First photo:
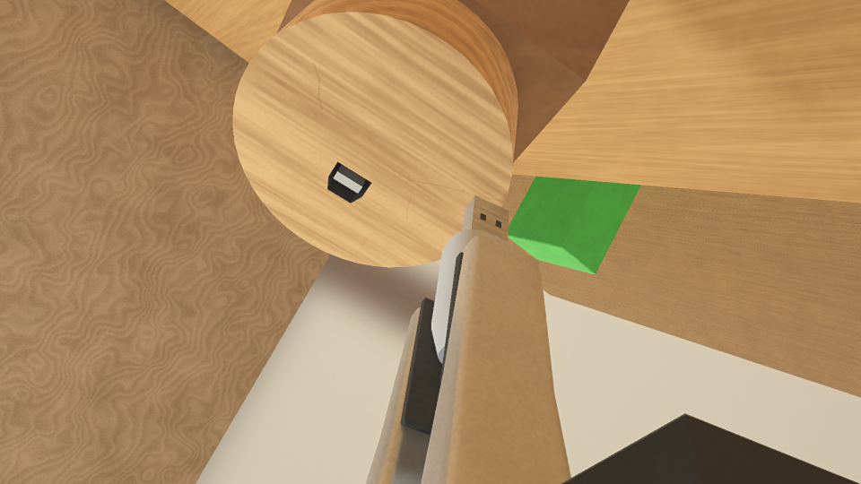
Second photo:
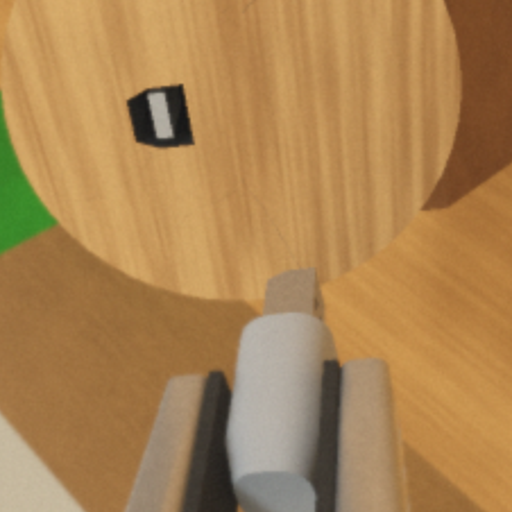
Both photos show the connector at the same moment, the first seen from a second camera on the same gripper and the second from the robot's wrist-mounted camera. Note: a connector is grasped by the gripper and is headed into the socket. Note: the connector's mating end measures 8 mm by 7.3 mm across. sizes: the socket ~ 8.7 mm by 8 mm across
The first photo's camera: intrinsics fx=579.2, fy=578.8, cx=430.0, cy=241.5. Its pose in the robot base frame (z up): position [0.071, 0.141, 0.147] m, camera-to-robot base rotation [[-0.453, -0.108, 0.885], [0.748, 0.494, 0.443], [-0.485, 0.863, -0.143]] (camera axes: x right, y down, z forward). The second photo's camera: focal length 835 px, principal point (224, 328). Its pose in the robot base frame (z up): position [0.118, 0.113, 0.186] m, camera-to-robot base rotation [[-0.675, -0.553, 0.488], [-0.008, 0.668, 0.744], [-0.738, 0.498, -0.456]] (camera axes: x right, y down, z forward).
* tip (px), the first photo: (483, 213)
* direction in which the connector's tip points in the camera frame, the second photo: [0.12, -0.69, 0.71]
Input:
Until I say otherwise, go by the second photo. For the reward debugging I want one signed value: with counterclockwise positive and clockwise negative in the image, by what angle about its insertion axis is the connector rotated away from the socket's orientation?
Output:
6°
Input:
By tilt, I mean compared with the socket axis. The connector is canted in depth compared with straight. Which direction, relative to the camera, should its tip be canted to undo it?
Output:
Away from the camera
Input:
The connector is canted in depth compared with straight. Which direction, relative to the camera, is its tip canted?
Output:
Toward the camera
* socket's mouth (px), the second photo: (159, 118)
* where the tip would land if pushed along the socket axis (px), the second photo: (295, 271)
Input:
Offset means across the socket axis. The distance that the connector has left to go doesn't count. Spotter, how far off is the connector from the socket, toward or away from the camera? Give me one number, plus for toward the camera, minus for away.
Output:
-22 mm
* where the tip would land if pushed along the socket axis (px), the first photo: (485, 201)
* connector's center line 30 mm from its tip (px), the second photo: (280, 454)
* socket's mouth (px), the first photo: (346, 184)
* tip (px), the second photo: (295, 289)
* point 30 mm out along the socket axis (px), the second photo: (124, 239)
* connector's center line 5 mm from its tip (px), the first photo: (482, 229)
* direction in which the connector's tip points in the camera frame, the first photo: [0.12, -0.69, 0.71]
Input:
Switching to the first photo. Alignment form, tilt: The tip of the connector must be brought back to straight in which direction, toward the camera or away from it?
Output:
The tip must be brought back 5° away from the camera.
